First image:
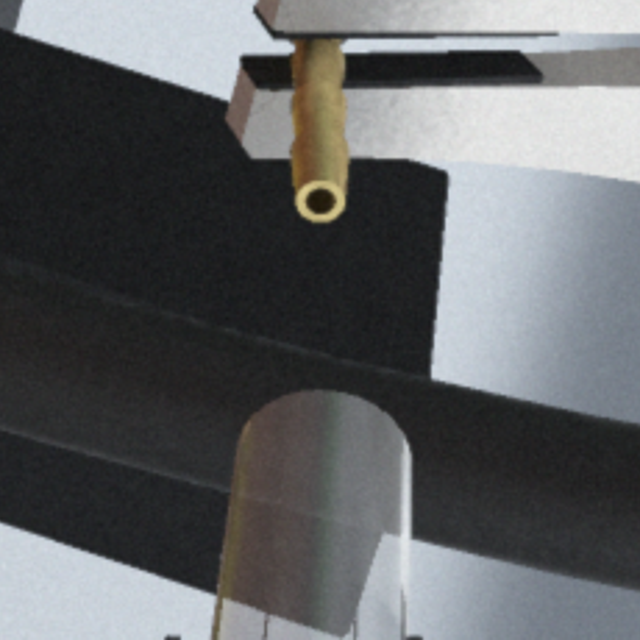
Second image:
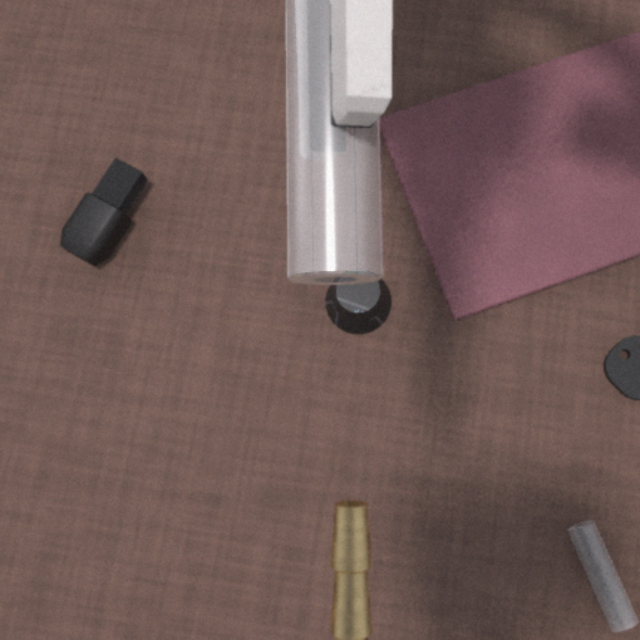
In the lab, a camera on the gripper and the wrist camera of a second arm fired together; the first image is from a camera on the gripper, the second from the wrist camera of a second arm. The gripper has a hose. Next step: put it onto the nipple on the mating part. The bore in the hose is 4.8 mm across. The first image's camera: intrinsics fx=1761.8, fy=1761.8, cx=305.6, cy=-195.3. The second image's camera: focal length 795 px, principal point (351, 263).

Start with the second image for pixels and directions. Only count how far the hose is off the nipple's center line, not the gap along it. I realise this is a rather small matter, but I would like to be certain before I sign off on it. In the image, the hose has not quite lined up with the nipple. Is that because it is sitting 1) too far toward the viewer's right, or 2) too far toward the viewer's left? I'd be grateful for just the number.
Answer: 2
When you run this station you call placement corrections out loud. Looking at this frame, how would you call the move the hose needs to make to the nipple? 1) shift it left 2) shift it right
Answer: 2
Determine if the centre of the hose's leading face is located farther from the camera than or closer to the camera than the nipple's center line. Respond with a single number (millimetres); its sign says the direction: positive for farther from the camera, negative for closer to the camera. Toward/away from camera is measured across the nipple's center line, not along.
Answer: -0.3
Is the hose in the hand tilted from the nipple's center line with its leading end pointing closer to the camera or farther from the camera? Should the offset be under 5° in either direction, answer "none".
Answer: none
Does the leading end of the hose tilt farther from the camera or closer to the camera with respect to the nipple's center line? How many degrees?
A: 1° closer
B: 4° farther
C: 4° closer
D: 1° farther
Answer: C
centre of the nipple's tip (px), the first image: (320, 201)
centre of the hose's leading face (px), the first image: (323, 457)
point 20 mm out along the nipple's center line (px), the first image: (324, 395)
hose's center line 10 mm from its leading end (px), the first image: (313, 592)
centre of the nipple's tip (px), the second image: (351, 503)
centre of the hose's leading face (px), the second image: (335, 279)
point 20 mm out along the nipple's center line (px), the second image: (351, 310)
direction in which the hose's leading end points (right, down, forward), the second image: [0.02, 0.99, -0.14]
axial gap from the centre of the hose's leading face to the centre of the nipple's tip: 23.3 mm
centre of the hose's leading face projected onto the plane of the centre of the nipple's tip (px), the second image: (335, 504)
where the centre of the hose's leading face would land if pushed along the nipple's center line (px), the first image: (319, 222)
